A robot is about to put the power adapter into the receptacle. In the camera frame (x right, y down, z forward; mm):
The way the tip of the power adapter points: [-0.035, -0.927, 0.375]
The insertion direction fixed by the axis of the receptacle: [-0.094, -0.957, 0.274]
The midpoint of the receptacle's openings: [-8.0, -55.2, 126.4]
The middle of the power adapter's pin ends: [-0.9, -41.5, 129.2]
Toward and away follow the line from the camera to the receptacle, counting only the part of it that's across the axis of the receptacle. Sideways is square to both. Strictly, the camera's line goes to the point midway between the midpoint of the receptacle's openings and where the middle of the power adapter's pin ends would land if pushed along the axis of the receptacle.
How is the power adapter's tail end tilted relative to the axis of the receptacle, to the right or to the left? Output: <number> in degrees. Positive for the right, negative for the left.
-3
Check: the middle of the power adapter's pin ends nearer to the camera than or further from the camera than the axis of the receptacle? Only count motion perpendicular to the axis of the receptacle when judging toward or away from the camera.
Further
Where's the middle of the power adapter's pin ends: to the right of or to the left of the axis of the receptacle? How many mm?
Right, 5.7 mm
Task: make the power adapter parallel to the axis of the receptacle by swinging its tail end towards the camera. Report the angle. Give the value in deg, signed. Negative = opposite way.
-6
